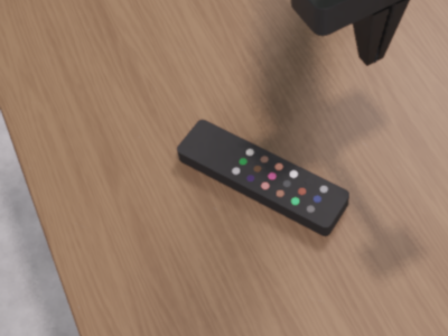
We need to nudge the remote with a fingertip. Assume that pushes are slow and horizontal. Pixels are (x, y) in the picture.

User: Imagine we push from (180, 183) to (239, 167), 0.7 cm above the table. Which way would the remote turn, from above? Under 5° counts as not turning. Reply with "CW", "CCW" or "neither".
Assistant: CW
